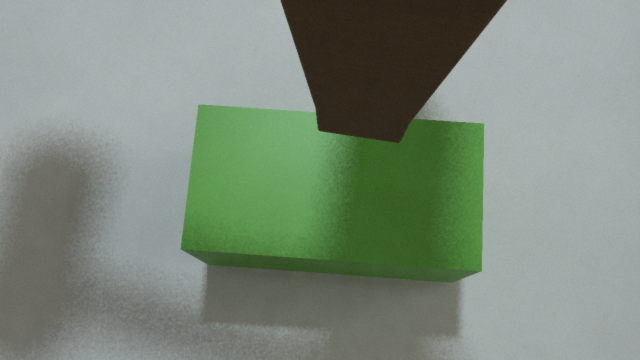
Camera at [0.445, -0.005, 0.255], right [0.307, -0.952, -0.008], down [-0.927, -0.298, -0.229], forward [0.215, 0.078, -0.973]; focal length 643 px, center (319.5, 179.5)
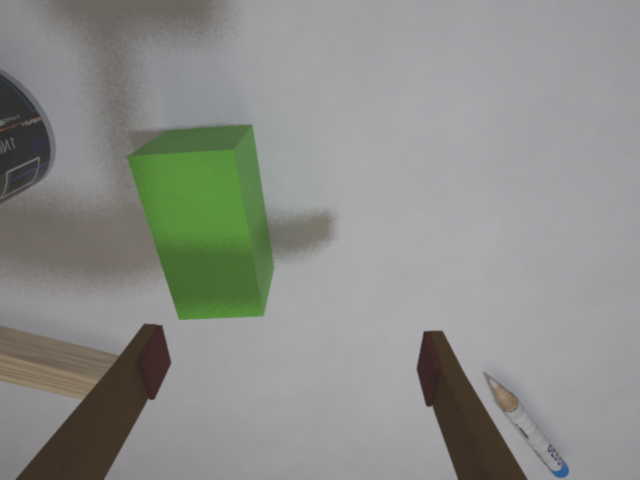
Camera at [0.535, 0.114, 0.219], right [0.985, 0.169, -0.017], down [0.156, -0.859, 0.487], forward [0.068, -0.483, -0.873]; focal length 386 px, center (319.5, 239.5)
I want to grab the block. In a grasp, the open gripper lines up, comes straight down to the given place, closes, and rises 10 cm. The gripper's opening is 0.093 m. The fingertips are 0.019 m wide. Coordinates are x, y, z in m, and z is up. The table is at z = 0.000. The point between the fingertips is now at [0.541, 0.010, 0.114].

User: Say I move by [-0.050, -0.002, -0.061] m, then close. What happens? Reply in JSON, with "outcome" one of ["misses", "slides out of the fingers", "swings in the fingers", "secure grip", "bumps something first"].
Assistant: {"outcome": "misses"}

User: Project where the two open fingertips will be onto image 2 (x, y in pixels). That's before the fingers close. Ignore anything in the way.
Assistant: [110, 245] and [296, 249]

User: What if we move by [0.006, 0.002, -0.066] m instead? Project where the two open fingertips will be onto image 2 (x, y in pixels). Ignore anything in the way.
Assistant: [226, 250] and [405, 254]

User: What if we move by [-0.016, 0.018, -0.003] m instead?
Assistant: [124, 293] and [389, 299]

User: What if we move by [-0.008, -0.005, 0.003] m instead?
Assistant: [142, 358] and [395, 364]

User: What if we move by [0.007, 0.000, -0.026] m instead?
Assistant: [205, 301] and [421, 306]
